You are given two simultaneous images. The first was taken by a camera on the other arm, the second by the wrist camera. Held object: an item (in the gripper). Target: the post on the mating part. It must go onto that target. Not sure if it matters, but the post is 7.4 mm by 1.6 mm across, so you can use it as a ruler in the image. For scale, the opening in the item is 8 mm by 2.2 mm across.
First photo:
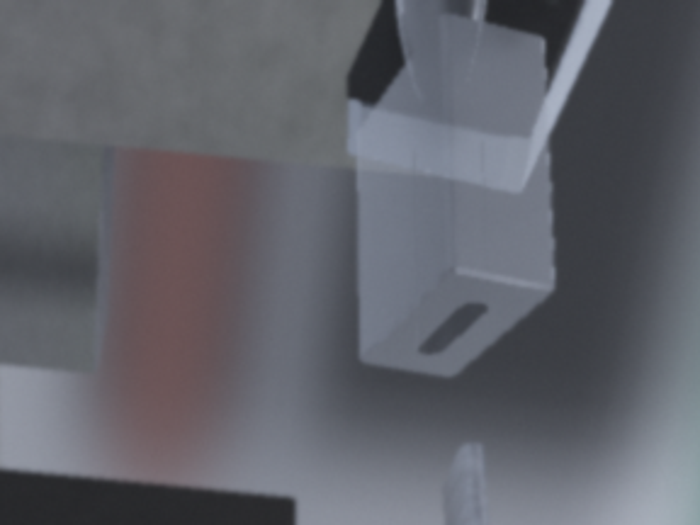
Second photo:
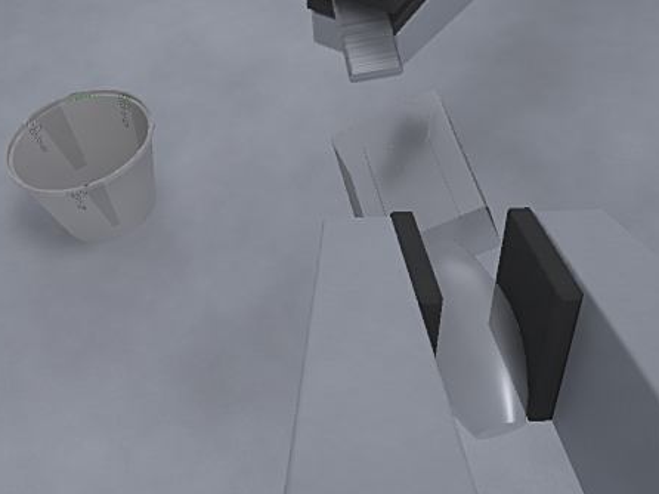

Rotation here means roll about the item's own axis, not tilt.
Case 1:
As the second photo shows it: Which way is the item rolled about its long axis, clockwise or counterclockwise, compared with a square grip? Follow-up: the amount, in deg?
24° counterclockwise
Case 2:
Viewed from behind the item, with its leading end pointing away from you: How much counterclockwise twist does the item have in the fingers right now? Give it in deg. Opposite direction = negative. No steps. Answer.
24
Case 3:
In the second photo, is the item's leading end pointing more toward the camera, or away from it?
away
